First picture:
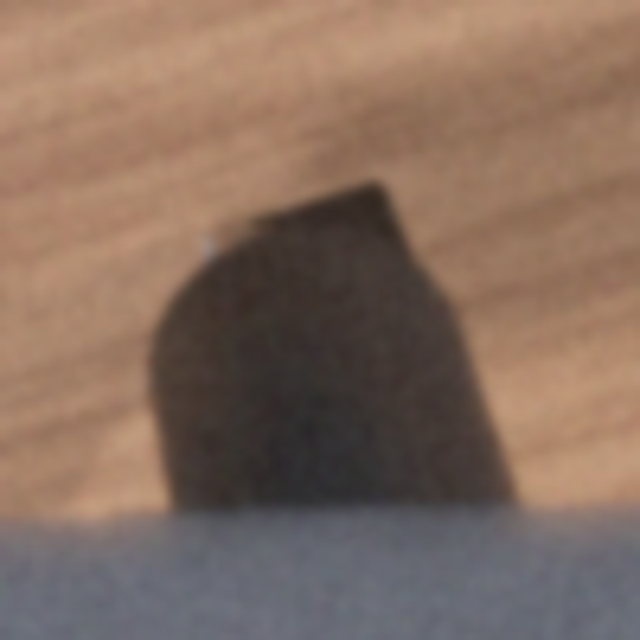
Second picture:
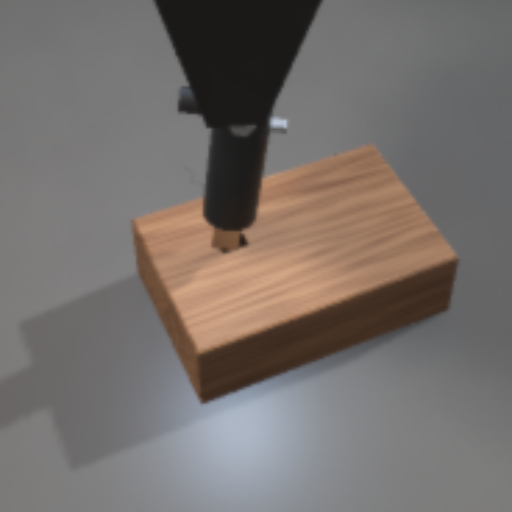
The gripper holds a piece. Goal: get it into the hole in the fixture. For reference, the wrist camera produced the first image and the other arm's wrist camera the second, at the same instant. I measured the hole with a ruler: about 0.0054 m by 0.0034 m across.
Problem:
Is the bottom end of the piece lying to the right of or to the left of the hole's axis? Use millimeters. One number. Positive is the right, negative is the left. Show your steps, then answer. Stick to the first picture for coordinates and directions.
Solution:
Tip at (281,268), hole at (321,248)
Gap along the axis ≈ 0.5 mm
Pushed straight in, it lands at (281,262)
Its miss has a component of 39.4 px to the left
Scale that way ≈ 31.44 px/mm
Offset = 39.4 / 31.44 = 1.3 mm
Answer: -1.3
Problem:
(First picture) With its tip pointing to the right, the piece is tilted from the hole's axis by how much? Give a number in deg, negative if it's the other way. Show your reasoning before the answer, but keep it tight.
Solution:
Tip at (281,268)
10 mm back along its center line: (314,398)
If it were straight, that would be at (275,410)
The difference has a component of 39.2 px to the right
At about 33.79 px/mm, that's 39.2 / 33.79 = 1.2 mm
Its back end leans asin(1.2 / 10) = 7° that way, so its tip points to the left
Answer: -7
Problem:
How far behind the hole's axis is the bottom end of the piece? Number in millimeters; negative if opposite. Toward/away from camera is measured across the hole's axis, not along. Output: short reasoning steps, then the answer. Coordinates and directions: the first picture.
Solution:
The first picture: tip at (281,268), hole at (321,248)
The second picture: tip at (225,243), hole at (232,242)
Let g be the gap along the axis, d the offset away from the first picture's camera, and s the offset to the right in the first picture
s ≈ -1.3 mm
In the first picture it looks 0.7 mm out along the axis: 0.41 g + 0.91 d + 0.01 s = 0.7
In the second picture it looks -0.1 mm out along the axis: 0.66 g - 0.75 d - 0.01 s = -0.1
Solving: g = 0.5 mm, d = 0.6 mm
Answer: 0.6
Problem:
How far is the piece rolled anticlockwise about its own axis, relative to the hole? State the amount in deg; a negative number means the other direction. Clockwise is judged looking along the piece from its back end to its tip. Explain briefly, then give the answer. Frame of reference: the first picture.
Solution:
Across its tip, its midline runs from (202,264) to (359,273)
Matched to the hole, that would run from (207,297) to (355,239)
So it's rolled about 27° clockwise
Answer: -27
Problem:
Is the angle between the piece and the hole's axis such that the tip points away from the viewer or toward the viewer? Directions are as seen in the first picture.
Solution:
Away
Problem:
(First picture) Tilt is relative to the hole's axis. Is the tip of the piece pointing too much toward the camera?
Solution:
No
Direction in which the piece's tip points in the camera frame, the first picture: [-0.14, -0.48, 0.87]
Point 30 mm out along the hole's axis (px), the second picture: (228,121)
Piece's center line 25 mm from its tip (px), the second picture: (239,140)
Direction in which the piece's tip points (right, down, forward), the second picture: [-0.14, 0.73, 0.67]
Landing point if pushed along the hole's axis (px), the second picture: (225,245)
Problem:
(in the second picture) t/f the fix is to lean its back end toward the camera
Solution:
true
